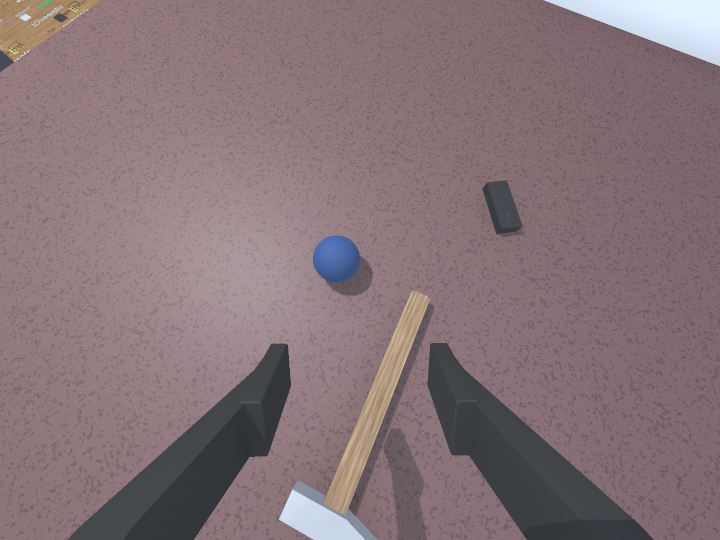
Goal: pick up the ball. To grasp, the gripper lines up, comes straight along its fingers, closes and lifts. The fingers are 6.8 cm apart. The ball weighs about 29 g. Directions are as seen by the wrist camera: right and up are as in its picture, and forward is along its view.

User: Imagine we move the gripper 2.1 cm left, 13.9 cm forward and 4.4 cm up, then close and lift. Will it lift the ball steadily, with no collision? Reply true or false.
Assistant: true

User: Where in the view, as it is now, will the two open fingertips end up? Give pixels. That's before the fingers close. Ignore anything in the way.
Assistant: [302, 272] and [373, 272]

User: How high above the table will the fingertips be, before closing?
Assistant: 2.0 cm

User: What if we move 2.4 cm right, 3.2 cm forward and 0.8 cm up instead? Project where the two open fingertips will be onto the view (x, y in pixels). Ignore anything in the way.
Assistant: [342, 334] and [456, 333]

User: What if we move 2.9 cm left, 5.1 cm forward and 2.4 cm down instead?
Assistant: [263, 377] and [366, 376]

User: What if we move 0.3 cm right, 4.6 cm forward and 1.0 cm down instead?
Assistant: [310, 358] and [416, 357]

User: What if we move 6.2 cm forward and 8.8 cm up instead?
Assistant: [310, 210] and [408, 210]

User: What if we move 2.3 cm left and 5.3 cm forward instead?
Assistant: [273, 340] and [375, 339]

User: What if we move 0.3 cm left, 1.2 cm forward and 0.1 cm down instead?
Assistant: [289, 359] and [417, 359]

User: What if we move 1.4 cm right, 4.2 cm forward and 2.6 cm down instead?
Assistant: [327, 385] and [435, 385]

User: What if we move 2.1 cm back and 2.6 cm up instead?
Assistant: [278, 318] and [439, 317]
